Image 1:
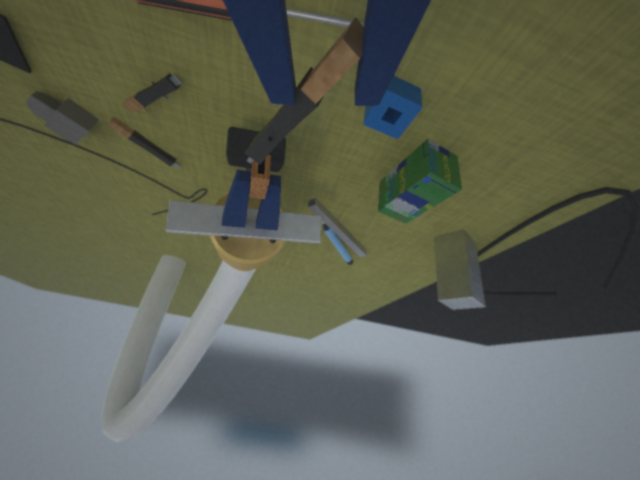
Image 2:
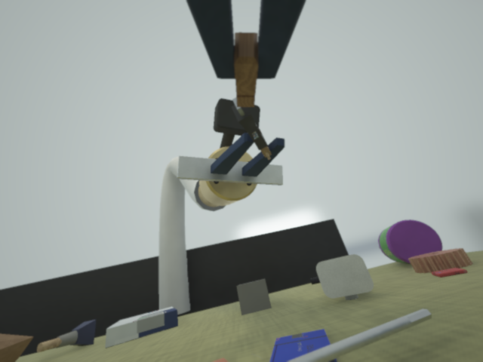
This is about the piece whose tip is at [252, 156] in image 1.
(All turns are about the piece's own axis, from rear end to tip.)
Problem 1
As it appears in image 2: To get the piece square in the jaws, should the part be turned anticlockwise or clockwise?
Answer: Clockwise

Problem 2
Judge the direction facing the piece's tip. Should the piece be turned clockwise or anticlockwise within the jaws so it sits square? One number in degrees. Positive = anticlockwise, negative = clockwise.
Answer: -24
